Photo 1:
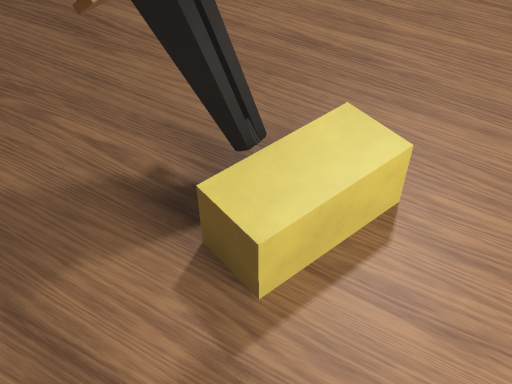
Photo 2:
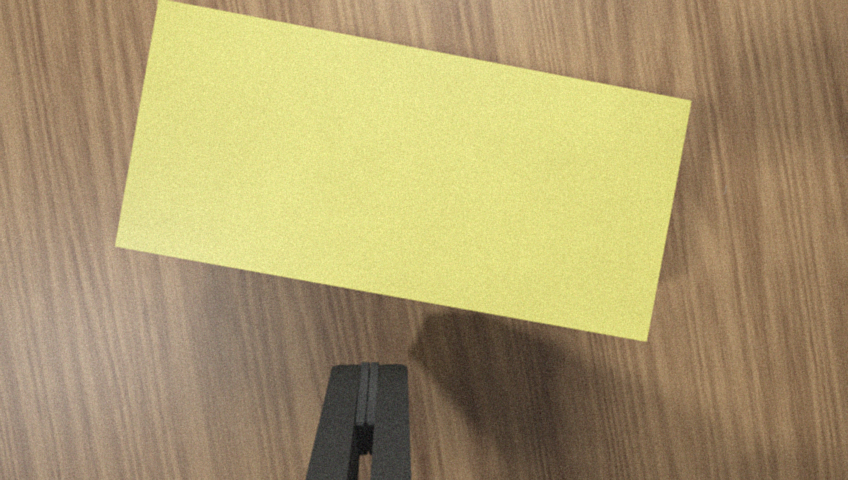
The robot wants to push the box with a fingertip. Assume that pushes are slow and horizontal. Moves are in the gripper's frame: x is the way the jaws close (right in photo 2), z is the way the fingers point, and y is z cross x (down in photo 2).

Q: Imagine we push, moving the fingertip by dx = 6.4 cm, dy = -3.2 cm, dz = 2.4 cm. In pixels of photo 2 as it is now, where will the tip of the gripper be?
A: (633, 211)

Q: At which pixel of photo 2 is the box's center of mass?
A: (407, 183)

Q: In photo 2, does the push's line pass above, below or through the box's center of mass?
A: Below it

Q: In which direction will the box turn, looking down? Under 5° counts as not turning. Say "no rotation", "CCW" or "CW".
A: CCW

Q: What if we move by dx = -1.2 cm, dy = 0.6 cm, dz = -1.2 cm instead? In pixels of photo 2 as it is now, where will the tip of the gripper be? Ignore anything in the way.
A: (318, 437)

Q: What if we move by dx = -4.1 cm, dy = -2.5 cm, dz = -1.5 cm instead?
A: (138, 360)

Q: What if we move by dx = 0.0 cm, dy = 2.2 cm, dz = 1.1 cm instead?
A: (378, 392)

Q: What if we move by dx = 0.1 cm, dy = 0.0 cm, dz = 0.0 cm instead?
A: (373, 377)
